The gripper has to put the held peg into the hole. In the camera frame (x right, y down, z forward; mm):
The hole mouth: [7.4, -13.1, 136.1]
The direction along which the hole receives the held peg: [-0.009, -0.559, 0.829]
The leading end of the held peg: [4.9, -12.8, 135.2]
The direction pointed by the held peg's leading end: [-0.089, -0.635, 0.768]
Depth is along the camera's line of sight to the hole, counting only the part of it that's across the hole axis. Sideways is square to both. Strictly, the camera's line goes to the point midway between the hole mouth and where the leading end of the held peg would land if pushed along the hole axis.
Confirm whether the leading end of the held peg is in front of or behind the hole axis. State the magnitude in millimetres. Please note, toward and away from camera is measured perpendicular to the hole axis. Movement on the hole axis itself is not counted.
0 mm
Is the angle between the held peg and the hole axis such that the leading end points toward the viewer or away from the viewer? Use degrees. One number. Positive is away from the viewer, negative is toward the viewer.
-6
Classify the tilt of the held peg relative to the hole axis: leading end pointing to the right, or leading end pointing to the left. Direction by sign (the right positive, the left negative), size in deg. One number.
-4
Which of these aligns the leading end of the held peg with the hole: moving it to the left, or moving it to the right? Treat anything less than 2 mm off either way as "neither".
Right
